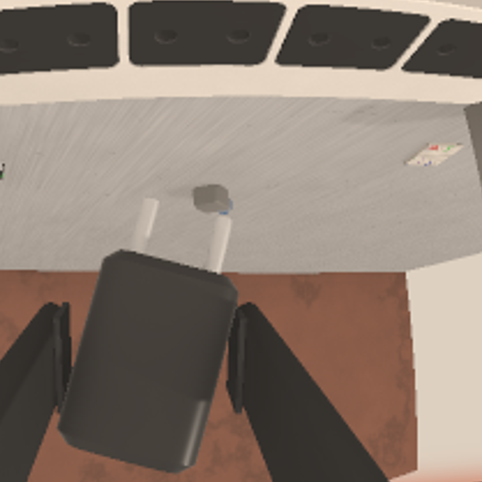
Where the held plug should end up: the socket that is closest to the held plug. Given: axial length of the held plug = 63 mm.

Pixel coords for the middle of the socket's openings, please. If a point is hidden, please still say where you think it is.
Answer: (203, 36)
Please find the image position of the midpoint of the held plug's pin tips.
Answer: (188, 207)
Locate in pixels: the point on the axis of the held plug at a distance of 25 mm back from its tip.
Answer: (163, 304)
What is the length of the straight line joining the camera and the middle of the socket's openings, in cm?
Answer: 14.2 cm
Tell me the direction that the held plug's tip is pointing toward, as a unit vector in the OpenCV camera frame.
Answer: [0.25, -0.94, 0.21]
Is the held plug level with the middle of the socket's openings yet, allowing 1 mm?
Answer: no
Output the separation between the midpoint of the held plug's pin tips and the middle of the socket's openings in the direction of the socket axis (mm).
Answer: 42.6 mm
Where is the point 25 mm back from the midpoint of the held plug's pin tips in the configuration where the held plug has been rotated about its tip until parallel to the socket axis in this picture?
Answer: (194, 307)
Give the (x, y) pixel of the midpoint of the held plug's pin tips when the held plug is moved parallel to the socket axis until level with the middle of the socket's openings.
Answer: (177, 61)
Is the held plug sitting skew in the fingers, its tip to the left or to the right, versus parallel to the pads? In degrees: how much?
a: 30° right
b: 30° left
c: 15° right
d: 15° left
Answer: c
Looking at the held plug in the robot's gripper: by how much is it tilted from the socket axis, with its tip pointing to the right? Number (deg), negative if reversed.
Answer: 17
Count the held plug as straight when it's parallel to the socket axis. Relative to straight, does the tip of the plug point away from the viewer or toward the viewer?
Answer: away
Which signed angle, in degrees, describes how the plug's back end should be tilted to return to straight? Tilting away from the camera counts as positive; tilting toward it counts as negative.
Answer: +2°
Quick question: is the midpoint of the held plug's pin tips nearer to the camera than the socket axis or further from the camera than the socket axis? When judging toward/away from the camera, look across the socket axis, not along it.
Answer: further
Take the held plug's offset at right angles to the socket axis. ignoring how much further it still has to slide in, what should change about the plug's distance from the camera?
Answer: make it closer
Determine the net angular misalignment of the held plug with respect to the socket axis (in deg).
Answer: 17°
